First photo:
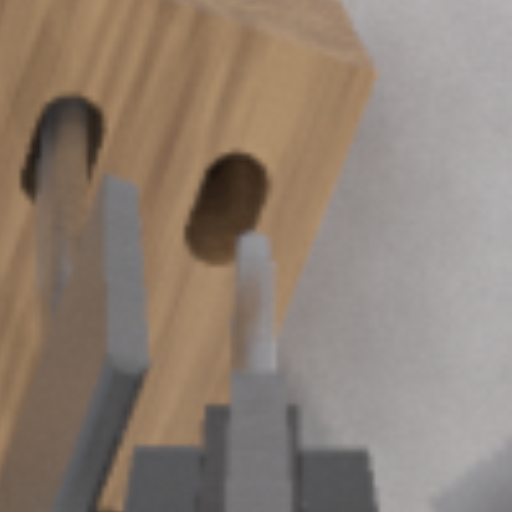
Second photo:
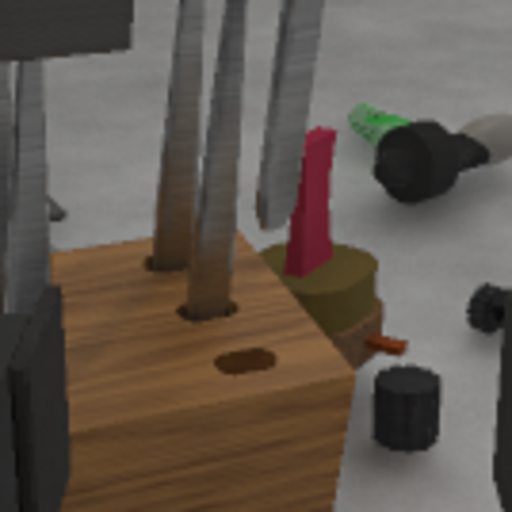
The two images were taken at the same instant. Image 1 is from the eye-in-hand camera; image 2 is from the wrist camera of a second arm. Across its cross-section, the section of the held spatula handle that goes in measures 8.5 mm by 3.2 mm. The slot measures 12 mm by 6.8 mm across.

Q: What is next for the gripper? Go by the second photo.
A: Swing the held spatula handle's back end 6.8° to the near side, pivoting on its leading end. Roll it 18.3° clockwise, as seen from its back end. Move the held spatula handle 2 mm left. Then guide it straight in.
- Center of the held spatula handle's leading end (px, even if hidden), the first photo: (252, 271)
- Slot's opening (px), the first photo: (227, 209)
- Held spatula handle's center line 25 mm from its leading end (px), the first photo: (252, 334)
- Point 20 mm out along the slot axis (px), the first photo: (238, 268)
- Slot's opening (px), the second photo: (245, 361)
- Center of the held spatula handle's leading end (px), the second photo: (272, 227)
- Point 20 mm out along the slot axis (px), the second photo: (256, 266)
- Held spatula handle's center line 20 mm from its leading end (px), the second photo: (287, 114)
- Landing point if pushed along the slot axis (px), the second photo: (256, 359)
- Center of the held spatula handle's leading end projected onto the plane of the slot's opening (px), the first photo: (234, 189)
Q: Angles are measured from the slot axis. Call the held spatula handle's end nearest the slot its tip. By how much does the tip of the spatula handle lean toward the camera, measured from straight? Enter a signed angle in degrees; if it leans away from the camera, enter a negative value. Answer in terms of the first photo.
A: -6.4°
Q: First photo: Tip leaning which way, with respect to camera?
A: Away from the camera.
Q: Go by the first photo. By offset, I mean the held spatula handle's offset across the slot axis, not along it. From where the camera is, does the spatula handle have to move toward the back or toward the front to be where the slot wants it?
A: back
